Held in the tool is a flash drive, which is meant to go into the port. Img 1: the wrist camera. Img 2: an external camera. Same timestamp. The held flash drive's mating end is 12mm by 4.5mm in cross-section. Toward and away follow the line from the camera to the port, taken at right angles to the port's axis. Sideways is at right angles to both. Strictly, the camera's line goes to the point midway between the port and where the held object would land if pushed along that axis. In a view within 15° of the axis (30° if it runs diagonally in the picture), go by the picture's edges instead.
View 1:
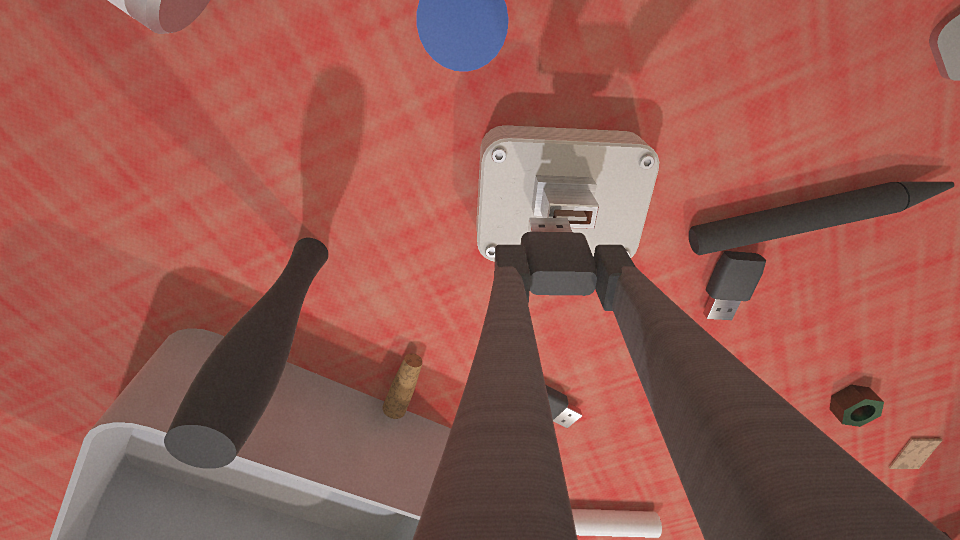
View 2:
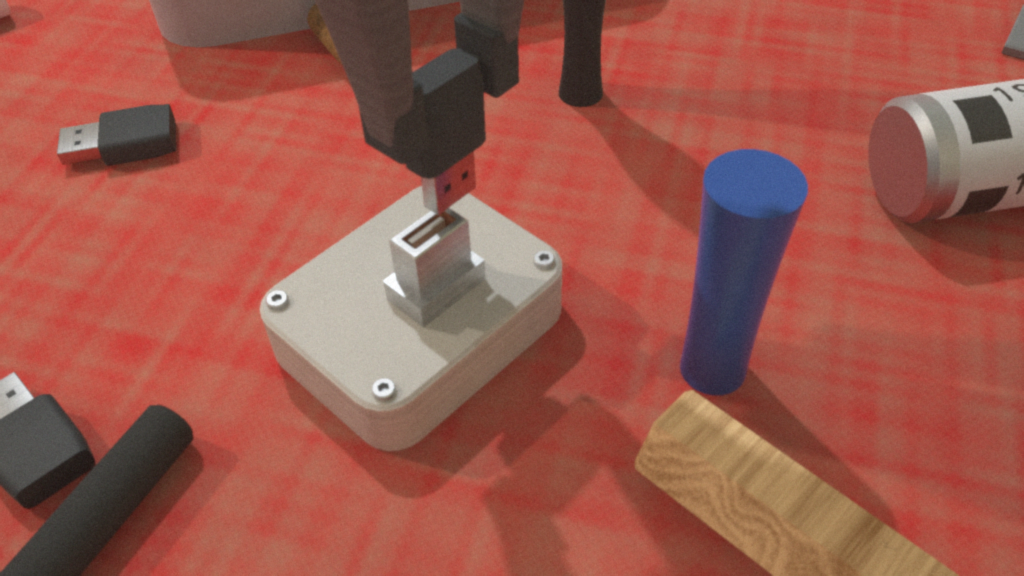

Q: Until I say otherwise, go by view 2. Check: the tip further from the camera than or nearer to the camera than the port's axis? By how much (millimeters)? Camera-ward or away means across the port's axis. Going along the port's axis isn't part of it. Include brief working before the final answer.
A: View 2: tip at (450, 197), port at (428, 229)
View 1: tip at (547, 224), port at (572, 217)
Let g be the gap along the axis, d the offset away from view 2's camera, and s the offset to the right in view 2
s ≈ 5.4 mm
In view 2 it looks 6.2 mm out along the axis: 0.71 g + 0.7 d - 0.01 s = 6.2
In view 1 it looks -7.7 mm across the axis (right is positive): -0.94 d - 0.35 s = -7.7
Solving: g = 2.7 mm, d = 6.2 mm
=> 6.2 mm further
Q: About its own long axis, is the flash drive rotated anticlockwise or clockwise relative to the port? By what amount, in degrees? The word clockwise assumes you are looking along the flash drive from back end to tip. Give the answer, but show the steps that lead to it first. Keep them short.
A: Across its tip, its midline runs from (430, 211) to (469, 183)
Matched to the port, that would run from (430, 211) to (470, 184)
So it's rolled about 2° anticlockwise
=> 2° anticlockwise
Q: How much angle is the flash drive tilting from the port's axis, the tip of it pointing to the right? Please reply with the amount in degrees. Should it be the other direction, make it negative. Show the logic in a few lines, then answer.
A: Tip at (450, 197)
30 mm back along its center line: (440, 80)
If it were straight, that would be at (438, 83)
The difference has a component of 1.7 px to the right
At about 5.19 px/mm, that's 1.7 / 5.19 = 0.3 mm
Its back end leans asin(0.3 / 30) = 1° that way, so its tip points to the left
=> -1
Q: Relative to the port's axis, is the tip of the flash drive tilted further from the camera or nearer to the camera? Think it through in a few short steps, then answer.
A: If it were straight, the flash drive would be seen about 47° from end-on
It's seen about 49° from end-on
Its back end leans 49 - 47 = 2° further from the camera, so its tip points nearer to the camera
=> nearer
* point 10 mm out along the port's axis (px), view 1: (579, 231)
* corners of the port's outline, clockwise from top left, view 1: (554, 209), (593, 210), (590, 224), (552, 223)
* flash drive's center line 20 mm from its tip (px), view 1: (556, 258)
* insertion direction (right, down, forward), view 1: [-0.03, -0.52, 0.85]
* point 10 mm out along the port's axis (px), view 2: (424, 194)
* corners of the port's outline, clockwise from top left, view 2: (400, 239), (441, 209), (457, 219), (415, 250)
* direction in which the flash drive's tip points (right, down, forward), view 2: [0.02, 0.69, 0.72]
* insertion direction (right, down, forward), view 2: [0.03, 0.66, 0.75]
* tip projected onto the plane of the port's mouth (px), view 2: (451, 206)
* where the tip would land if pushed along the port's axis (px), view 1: (546, 220)
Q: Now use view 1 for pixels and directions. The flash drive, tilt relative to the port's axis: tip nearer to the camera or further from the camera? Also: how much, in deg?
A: 0°
